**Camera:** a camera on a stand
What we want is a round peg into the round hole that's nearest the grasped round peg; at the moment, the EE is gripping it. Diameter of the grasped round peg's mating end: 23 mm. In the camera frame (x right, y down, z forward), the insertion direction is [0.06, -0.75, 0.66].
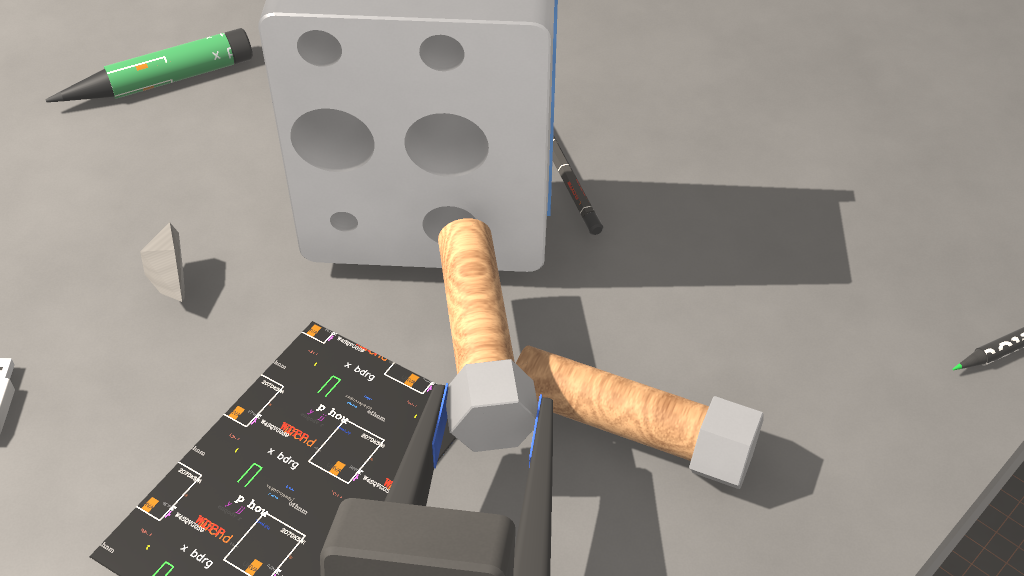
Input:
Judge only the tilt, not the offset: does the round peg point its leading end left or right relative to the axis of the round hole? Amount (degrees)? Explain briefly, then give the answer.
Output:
Leading end at [464, 237]
50 mm back along its center line: [479, 326]
If it were straight, that would be at [454, 326]
The difference has a component of 24.8 px right
At about 2.49 px/mm, that's 24.8 / 2.49 = 10.0 mm
Its rear end leans asin(10.0 / 50) = 12° that way, so its leading end points left
So: Left, 12°
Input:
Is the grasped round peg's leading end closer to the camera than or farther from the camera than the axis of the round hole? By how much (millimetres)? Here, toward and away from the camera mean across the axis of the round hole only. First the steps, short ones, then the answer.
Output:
Leading end at [464, 237], round hole at [450, 226]
Gap along the axis ≈ 8.5 mm
Pushed straight in, it lands at [466, 223]
Its miss has a component of 5.2 px closer to the camera
Scale that way ≈ 1.61 px/mm
Offset = 5.2 / 1.61 = 3.2 mm
So: Closer, 3.2 mm
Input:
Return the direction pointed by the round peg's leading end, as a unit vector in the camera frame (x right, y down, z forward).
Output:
[-0.14, -0.75, 0.65]
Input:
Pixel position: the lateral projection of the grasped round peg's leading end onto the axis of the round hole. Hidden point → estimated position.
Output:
[448, 240]
